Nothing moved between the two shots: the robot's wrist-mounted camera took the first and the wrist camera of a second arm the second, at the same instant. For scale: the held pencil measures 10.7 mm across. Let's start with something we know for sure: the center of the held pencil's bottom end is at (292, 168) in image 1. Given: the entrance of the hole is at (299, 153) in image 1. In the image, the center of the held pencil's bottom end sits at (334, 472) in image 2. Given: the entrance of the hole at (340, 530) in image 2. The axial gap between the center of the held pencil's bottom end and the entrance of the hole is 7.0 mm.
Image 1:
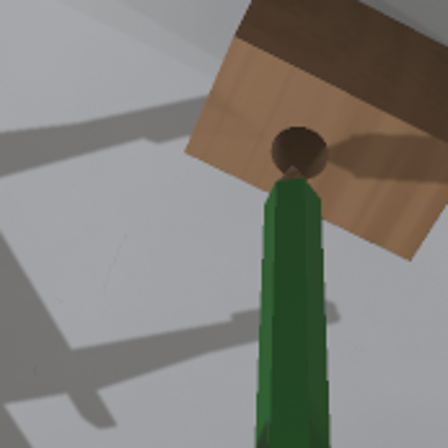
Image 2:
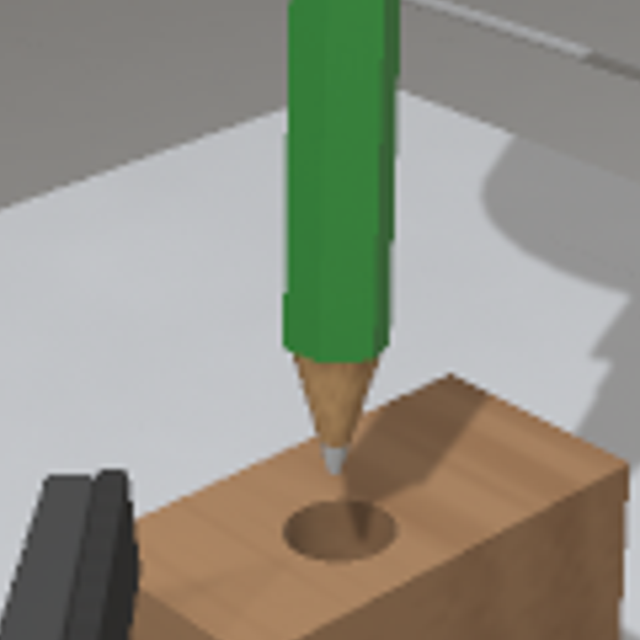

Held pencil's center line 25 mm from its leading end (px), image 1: (292, 233)
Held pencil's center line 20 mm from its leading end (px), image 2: (338, 281)
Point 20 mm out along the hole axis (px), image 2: (336, 356)
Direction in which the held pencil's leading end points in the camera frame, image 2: [-0.04, 0.93, 0.36]
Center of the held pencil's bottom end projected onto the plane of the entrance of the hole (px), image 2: (335, 531)
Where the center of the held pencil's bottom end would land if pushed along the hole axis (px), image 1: (298, 151)
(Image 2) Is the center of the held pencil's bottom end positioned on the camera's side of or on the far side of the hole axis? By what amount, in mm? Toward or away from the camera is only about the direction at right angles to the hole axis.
0 mm
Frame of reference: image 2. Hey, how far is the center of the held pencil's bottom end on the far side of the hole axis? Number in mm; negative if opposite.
0
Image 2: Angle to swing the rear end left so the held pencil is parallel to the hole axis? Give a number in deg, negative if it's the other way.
+2
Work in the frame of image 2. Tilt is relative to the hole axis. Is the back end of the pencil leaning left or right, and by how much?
Right, 2°
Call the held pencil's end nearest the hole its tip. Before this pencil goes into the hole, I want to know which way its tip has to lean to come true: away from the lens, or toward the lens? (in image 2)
Away from the lens
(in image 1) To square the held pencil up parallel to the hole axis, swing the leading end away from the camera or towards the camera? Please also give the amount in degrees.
4° towards
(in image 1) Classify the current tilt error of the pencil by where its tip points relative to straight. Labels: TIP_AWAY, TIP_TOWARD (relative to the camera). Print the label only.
TIP_AWAY
